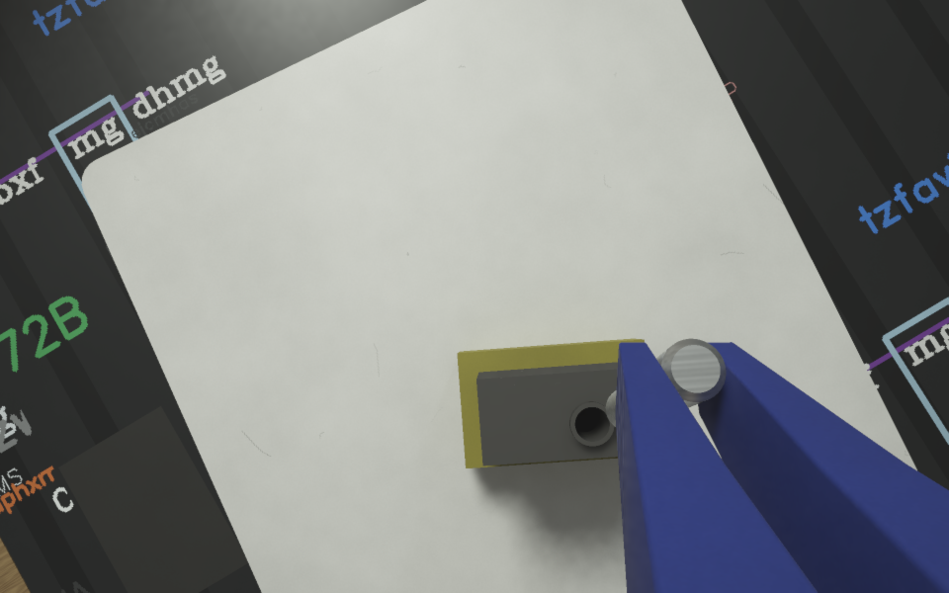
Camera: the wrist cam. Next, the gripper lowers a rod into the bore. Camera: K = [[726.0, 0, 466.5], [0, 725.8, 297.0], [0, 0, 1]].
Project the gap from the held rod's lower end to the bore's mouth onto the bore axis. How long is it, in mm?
Hard to tell from nearly end-on: probably 56 to 87 mm. A look from the side would settle it.

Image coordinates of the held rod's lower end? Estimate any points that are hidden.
[626, 410]

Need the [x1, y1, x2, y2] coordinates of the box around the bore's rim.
[575, 407, 609, 441]

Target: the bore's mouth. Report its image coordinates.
[592, 424]

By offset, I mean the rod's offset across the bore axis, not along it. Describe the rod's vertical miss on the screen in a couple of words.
Too far up

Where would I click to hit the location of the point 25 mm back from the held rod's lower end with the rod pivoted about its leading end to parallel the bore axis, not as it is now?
[642, 420]

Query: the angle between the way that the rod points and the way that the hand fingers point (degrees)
33 degrees

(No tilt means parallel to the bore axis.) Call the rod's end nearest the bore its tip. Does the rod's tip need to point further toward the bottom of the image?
No

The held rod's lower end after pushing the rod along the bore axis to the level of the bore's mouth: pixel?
[594, 390]

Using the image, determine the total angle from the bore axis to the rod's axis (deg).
12 degrees
